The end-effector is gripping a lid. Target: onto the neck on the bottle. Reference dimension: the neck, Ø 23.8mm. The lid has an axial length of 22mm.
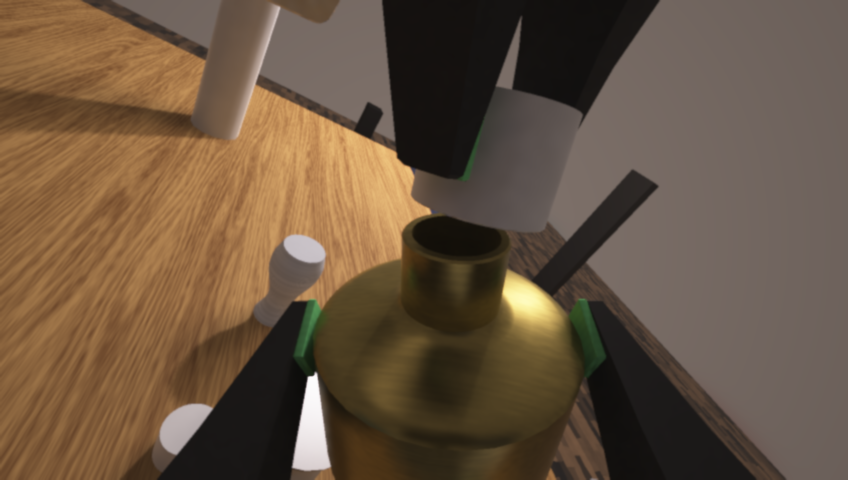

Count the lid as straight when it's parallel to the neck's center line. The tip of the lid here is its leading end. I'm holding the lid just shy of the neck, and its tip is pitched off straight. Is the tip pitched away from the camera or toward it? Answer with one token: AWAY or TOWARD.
TOWARD
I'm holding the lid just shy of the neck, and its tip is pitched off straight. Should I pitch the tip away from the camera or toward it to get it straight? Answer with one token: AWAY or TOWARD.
AWAY
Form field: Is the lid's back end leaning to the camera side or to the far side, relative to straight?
The back end leans 12.3° to the far side.
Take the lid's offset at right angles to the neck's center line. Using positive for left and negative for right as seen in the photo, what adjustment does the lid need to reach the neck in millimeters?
+3.7 mm
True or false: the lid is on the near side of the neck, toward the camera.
False
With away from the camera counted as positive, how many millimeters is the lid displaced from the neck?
0.9 mm
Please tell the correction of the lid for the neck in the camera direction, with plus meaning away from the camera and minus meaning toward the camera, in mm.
-0.9 mm
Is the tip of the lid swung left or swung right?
It's swung left.
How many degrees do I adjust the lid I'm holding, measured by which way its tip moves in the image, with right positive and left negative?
8.1°
